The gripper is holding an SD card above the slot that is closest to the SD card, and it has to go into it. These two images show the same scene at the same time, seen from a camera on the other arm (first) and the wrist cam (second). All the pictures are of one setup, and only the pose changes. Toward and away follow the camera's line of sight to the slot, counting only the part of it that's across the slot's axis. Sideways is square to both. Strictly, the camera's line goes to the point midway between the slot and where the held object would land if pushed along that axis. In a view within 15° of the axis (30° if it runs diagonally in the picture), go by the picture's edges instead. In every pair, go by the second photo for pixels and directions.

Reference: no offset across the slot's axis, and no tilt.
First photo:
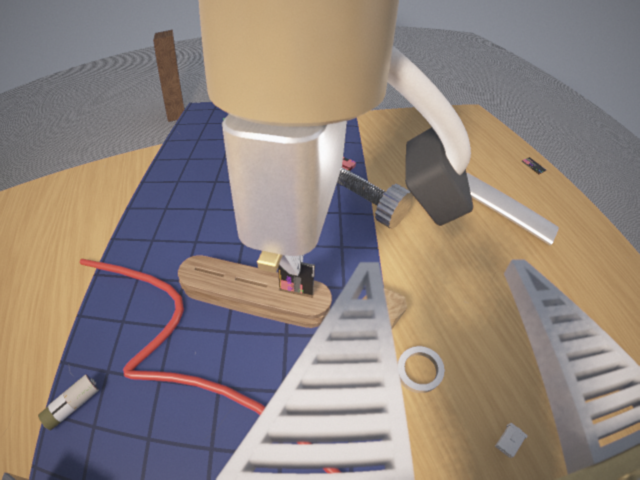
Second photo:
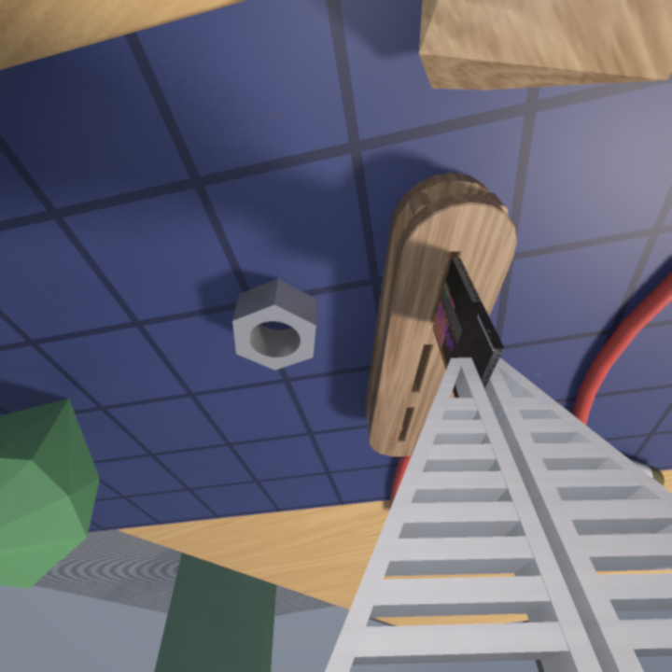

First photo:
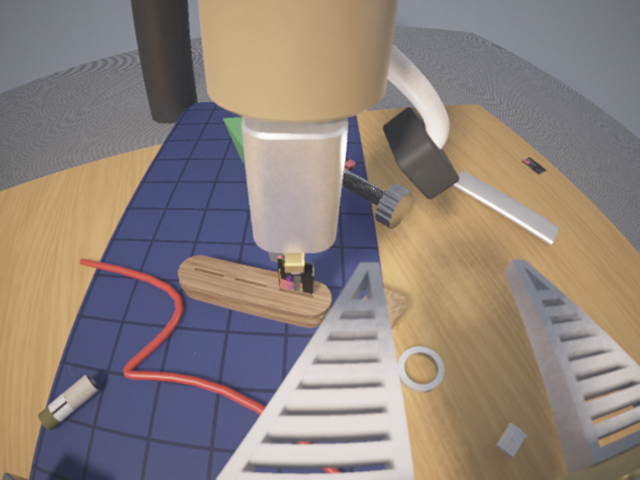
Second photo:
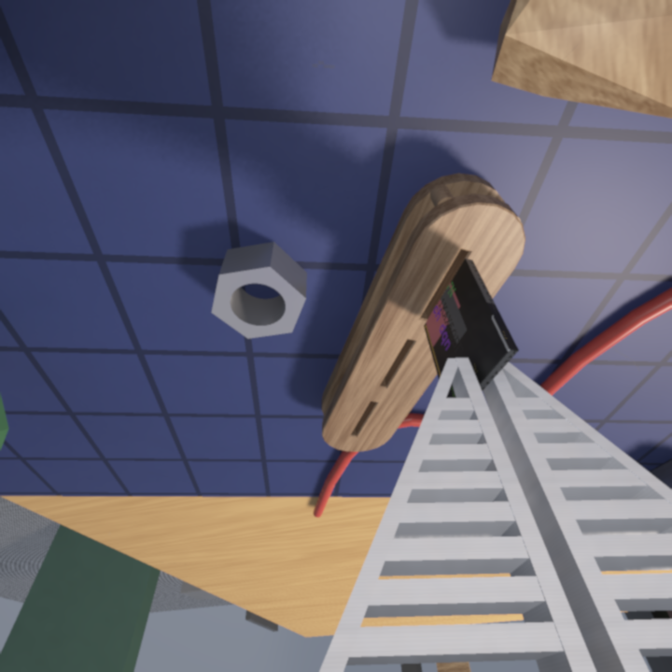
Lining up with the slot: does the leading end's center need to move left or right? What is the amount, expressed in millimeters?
0 mm
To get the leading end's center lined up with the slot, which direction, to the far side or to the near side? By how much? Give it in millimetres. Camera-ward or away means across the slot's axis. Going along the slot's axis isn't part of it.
0 mm
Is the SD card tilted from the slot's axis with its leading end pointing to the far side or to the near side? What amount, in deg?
0°
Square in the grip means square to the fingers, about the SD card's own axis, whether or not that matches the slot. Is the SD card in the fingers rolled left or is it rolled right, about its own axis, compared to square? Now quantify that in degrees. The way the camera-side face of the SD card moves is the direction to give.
15° right
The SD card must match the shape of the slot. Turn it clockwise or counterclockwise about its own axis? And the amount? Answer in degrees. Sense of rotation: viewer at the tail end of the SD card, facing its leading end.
0°

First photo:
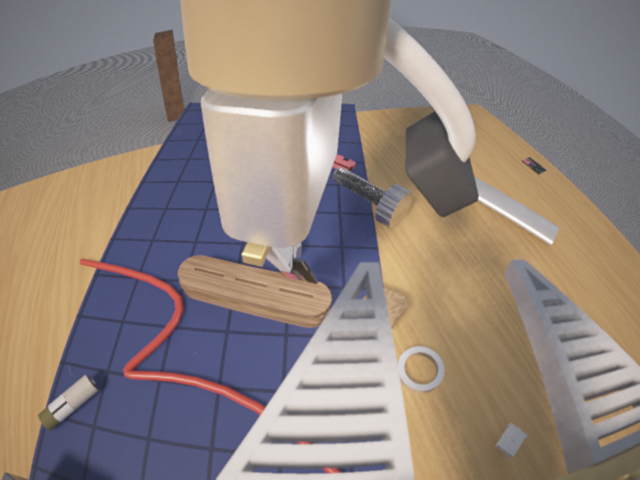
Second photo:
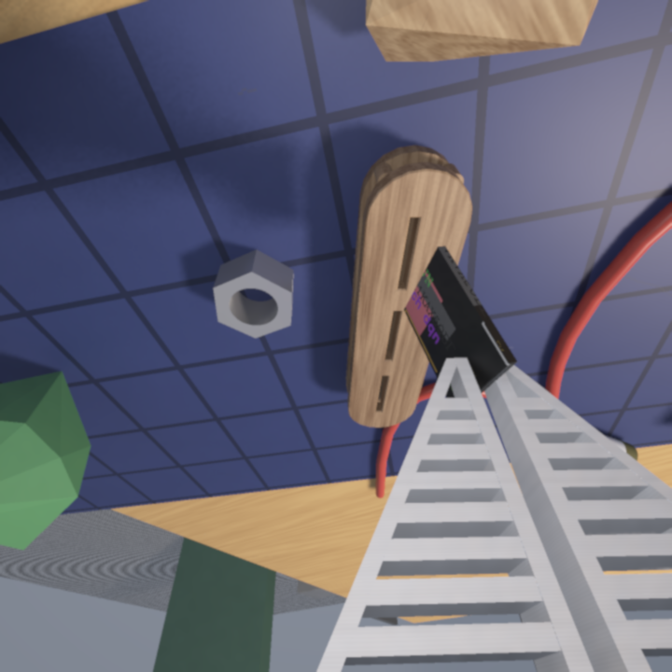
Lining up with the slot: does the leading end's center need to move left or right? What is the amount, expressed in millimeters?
2 mm left
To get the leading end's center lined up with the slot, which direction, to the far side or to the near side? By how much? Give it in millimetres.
3 mm to the far side
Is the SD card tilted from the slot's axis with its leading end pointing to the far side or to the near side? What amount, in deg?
19° to the near side
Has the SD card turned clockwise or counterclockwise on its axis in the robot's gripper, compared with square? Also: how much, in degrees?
9° clockwise
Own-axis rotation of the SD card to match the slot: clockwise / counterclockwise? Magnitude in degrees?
7° counterclockwise

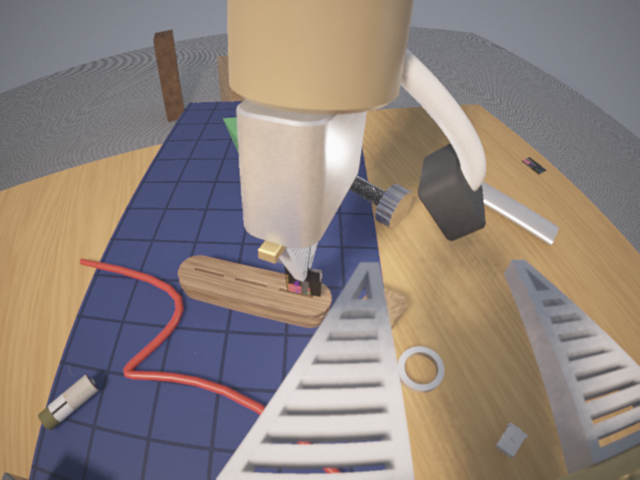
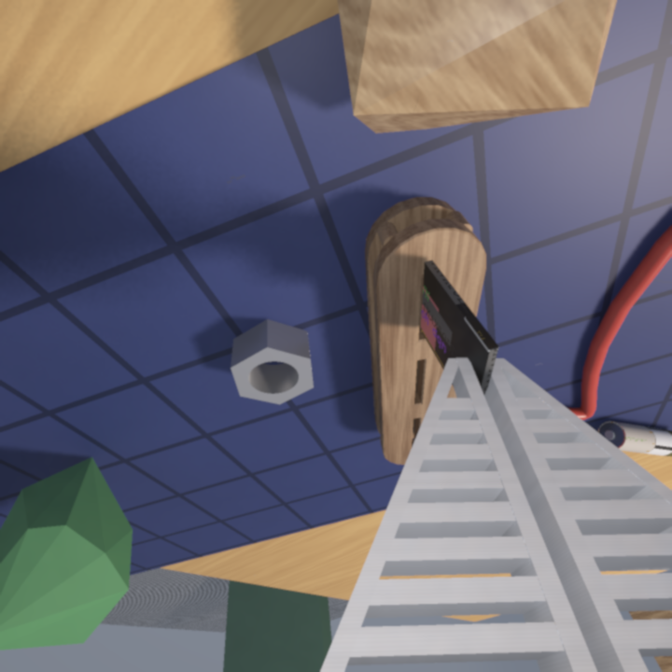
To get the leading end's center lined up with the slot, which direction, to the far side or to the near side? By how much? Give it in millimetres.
5 mm to the far side
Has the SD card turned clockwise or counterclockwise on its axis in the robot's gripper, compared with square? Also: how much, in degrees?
8° counterclockwise
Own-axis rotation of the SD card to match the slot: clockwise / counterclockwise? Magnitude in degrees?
1° clockwise
